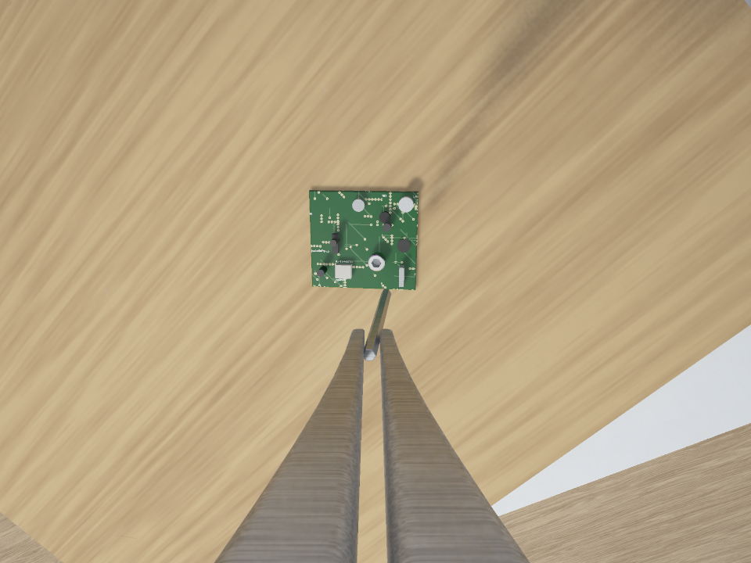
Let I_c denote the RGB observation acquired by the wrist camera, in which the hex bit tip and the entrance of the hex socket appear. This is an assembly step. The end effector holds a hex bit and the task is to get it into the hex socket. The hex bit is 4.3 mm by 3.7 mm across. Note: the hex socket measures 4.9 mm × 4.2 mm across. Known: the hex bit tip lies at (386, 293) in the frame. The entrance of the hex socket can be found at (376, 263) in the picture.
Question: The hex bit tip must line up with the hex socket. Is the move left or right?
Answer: Left
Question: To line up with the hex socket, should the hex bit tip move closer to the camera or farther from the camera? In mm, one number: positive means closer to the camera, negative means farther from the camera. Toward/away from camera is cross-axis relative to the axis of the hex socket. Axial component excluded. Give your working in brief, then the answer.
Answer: Tip at (386, 293), hex socket at (376, 263)
Gap along the axis ≈ 26.4 mm
Pushed straight in, it lands at (390, 277)
Its miss has a component of 8.3 px farther from the camera
Scale that way ≈ 2.0 px/mm
Offset = 8.3 / 2.0 = 4.2 mm
Answer: 4.2
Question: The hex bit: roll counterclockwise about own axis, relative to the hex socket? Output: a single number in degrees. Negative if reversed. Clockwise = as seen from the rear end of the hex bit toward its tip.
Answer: 0
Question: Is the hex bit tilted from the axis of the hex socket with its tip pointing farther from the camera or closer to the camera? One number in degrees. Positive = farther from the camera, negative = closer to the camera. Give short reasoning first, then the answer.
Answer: Tip at (386, 293)
50 mm back along its center line: (374, 337)
If it were straight, that would be at (374, 339)
The difference has a component of 1.4 px closer to the camera
At about 2.86 px/mm, that's 1.4 / 2.86 = 0.5 mm
Its rear end leans asin(0.5 / 50) = 1° that way, so its tip points farther from the camera
Answer: 1
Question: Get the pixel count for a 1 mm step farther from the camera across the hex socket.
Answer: 2.0
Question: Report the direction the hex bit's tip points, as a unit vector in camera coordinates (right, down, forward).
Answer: [0.11, -0.25, 0.96]
